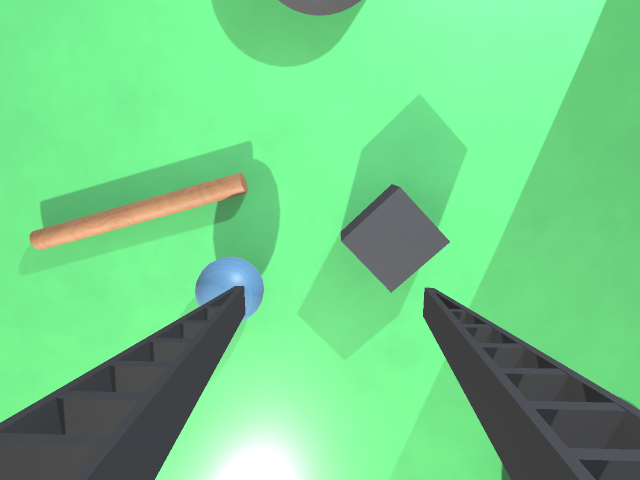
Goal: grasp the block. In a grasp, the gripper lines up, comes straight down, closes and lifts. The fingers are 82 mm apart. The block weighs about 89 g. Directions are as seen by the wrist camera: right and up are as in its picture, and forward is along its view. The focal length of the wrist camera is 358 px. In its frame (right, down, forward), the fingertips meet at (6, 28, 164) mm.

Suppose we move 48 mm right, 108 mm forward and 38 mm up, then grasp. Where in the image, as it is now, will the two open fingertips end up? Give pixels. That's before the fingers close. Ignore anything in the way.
(337, 226) and (445, 227)

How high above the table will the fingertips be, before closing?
9 mm

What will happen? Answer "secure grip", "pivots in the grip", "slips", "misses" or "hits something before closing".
secure grip

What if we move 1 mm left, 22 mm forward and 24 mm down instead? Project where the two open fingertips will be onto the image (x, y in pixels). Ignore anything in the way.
(252, 338) and (409, 341)

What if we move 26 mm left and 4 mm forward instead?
(192, 298) and (365, 300)

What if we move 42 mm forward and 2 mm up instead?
(260, 284) and (402, 285)

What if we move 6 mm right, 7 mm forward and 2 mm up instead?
(260, 292) and (432, 294)
